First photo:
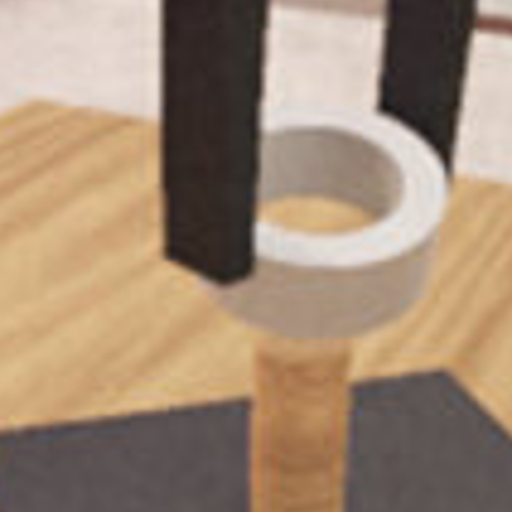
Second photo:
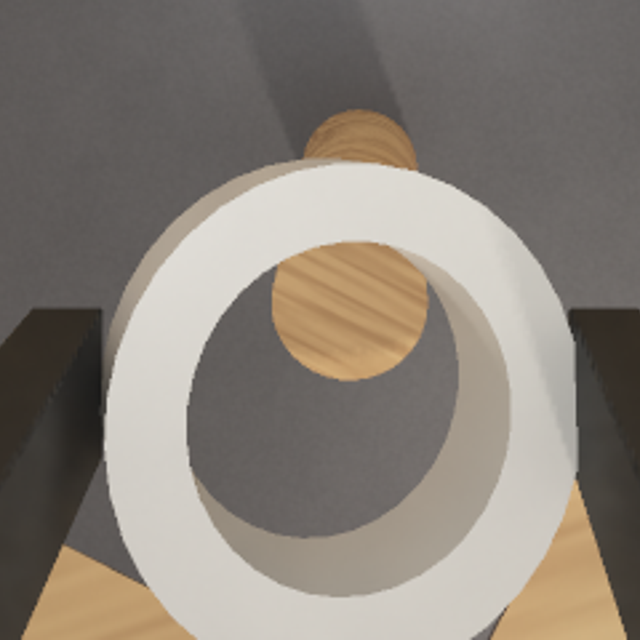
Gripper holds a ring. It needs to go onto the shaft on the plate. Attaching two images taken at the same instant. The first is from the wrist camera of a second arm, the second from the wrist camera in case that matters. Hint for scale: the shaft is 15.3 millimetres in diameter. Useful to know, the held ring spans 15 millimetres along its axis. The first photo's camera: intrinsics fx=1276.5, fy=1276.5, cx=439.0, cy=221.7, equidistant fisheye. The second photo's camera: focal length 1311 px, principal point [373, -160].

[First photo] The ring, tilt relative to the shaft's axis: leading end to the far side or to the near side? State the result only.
far side

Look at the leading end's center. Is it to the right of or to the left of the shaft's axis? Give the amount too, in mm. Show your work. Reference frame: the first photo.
Leading end at [311, 252], shaft at [303, 339]
Gap along the axis ≈ 13.6 mm
Pushed straight on, it lands at [307, 332]
Its miss has a component of 2.9 px right
Scale that way ≈ 6.44 px/mm
Offset = 2.9 / 6.44 = 0.5 mm
Answer: right, 0.5 mm

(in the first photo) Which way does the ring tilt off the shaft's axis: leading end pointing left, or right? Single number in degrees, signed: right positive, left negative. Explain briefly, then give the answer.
Leading end at [311, 252]
10 mm back along its center line: [315, 201]
If it were straight, that would be at [314, 190]
The difference has a component of 1.9 px right
At about 6.76 px/mm, that's 1.9 / 6.76 = 0.3 mm
Its rear end leans asin(0.3 / 10) = 2° that way, so its leading end points left
Answer: -2

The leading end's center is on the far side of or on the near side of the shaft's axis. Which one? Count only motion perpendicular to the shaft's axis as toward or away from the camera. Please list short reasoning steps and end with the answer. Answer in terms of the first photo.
The first photo: leading end at [311, 252], shaft at [303, 339]
The second photo: leading end at [318, 378], shaft at [349, 302]
Let g be the gap along the axis, d the offset away from the first photo's camera, and s the offset to the right in the first photo
s ≈ 0.4 mm
In the first photo it looks 13.3 mm out along the axis: 0.89 g + 0.45 d = 13.3
In the second photo it looks -2.2 mm across the axis (right is positive): -0.71 d - 0.71 s = -2.2
Solving: g = 13.6 mm, d = 2.7 mm
Answer: far side
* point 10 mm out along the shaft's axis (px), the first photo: [306, 280]
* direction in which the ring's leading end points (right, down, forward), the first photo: [-0.13, 0.75, 0.65]
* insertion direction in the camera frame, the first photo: [-0.09, 0.93, 0.36]
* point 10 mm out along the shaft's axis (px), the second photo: [346, 345]
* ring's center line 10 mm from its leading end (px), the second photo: [341, 402]
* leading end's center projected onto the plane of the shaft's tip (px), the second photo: [325, 317]
